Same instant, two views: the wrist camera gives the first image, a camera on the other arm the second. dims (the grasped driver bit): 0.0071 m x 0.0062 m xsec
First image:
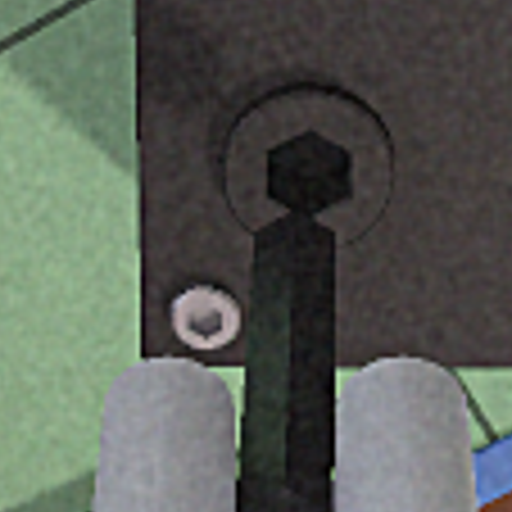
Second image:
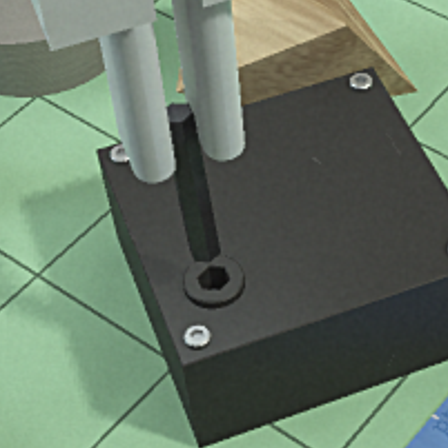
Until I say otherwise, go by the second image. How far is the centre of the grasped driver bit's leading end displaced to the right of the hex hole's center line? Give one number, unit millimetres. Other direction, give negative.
-1
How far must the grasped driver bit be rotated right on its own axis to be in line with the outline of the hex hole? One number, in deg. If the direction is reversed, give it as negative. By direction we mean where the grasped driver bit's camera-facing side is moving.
-1
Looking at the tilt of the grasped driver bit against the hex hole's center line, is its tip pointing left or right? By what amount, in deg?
Right, 1°
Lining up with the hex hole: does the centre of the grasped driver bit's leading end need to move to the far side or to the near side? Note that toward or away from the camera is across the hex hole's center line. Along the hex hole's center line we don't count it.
Far side
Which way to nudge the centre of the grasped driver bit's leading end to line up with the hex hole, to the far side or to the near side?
Far side
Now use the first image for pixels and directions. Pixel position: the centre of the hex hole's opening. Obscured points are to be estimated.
(308, 176)
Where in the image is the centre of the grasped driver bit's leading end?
(295, 249)
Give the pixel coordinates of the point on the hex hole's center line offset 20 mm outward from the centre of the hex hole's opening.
(310, 283)
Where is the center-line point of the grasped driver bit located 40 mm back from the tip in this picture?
(285, 506)
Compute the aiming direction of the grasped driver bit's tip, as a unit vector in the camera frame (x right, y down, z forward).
[0.02, -0.48, 0.88]
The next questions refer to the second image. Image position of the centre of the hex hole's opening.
(213, 277)
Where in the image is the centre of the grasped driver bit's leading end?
(205, 252)
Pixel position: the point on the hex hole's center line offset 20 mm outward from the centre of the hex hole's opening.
(204, 221)
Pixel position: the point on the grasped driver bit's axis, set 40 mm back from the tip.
(179, 127)
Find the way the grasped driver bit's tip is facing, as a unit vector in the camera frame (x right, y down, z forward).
[0.05, 0.66, 0.75]
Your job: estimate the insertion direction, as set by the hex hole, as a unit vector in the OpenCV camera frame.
[0.03, 0.66, 0.75]
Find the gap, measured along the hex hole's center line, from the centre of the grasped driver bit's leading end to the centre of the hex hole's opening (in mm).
11 mm
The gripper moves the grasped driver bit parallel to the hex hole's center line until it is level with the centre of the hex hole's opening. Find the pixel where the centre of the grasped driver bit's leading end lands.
(210, 283)
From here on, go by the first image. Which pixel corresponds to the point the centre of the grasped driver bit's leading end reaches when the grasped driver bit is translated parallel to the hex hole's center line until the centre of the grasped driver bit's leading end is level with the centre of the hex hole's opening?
(294, 191)
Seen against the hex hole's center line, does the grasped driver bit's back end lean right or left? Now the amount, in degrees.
Left, 1°
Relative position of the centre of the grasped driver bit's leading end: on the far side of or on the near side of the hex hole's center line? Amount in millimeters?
Far side, 1 mm
